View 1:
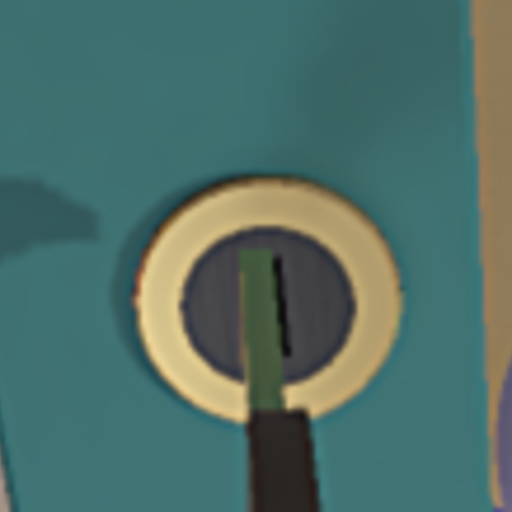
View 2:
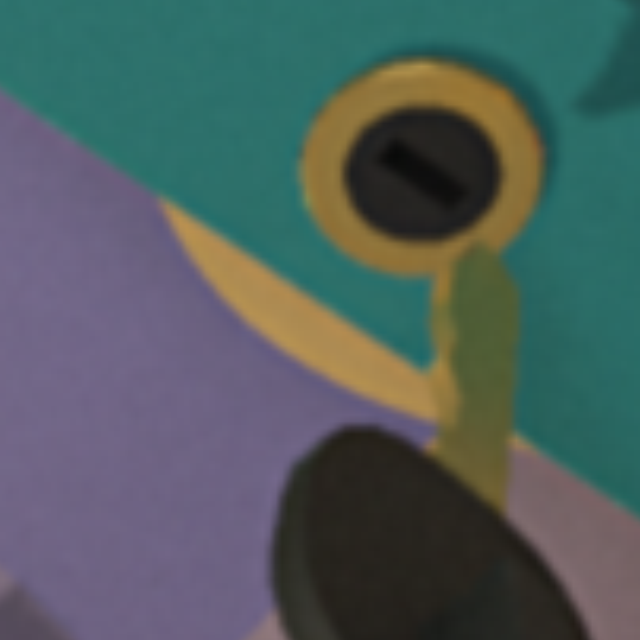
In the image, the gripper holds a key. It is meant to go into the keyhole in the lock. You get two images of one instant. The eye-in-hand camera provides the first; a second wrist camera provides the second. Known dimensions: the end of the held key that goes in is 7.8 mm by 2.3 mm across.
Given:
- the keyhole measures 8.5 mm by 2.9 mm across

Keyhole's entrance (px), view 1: (267, 308)
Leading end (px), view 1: (254, 279)
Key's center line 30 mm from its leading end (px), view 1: (272, 506)
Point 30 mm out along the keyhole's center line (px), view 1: (264, 499)
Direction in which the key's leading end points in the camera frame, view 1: [-0.04, -0.60, 0.80]
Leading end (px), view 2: (479, 254)
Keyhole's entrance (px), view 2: (422, 174)
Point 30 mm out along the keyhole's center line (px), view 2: (426, 376)
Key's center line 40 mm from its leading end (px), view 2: (450, 556)
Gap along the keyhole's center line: 7.5 mm
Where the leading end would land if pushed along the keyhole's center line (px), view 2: (476, 207)
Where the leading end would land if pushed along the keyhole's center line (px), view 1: (255, 240)
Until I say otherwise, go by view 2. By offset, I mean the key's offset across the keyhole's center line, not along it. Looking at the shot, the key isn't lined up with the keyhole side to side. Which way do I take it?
Left
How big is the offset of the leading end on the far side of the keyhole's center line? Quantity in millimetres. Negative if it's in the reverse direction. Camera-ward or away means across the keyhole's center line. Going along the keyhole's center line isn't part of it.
3.5
